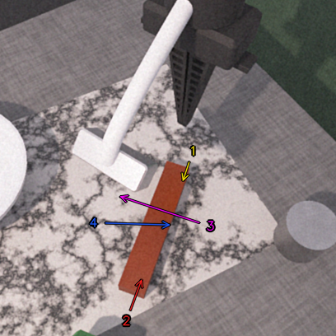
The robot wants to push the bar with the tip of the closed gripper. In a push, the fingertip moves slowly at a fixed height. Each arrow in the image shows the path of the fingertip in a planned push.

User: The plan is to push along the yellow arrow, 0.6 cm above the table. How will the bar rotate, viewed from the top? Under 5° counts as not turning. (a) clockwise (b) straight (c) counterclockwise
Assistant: b
